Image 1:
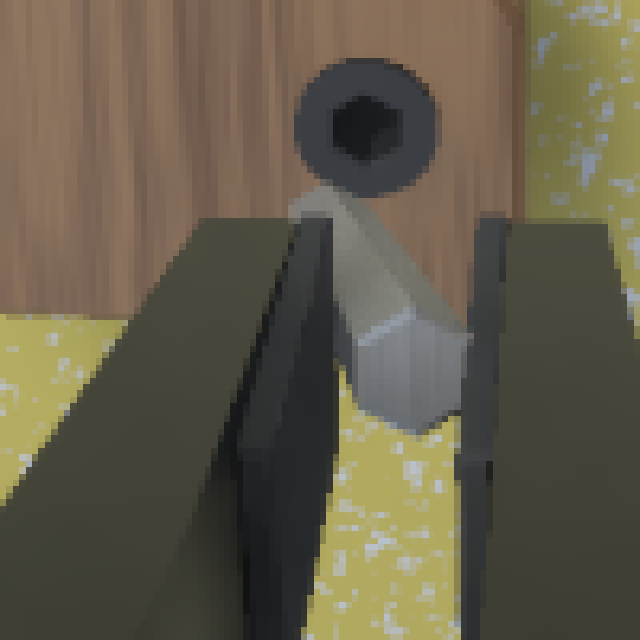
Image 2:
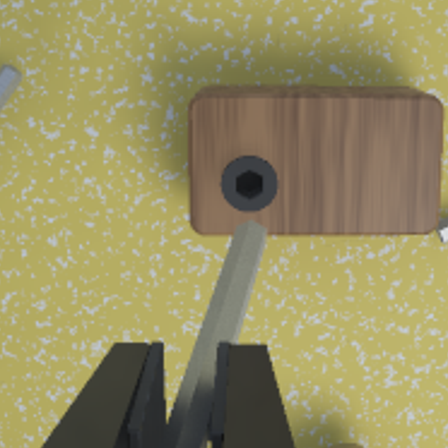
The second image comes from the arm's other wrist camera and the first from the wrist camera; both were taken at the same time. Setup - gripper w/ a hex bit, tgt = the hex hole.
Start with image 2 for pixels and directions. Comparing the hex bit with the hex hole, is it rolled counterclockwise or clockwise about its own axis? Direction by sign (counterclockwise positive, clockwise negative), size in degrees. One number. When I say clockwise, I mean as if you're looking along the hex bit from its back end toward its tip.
0
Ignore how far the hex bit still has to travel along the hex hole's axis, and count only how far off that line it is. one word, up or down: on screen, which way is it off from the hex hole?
down
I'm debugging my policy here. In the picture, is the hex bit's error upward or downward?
Downward
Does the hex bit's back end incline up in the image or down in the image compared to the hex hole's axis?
down
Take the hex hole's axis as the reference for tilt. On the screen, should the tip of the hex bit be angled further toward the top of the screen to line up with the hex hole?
No
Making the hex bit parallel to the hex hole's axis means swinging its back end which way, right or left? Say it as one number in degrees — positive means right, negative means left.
10
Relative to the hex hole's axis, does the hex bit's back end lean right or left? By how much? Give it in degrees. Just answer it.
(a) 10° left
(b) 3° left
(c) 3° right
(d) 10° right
a
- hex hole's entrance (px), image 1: (366, 130)
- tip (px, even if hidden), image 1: (328, 222)
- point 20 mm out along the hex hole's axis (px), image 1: (349, 200)
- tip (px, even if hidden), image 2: (251, 233)
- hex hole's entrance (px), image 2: (249, 184)
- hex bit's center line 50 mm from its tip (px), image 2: (207, 371)
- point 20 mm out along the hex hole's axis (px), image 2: (249, 200)
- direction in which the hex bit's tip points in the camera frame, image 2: [0.17, -0.46, 0.87]
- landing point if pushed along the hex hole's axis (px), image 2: (250, 200)
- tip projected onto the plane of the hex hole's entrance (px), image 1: (360, 92)
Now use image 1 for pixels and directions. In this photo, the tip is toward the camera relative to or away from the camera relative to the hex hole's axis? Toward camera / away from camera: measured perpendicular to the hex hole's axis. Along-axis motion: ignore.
toward
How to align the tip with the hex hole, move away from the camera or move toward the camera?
away
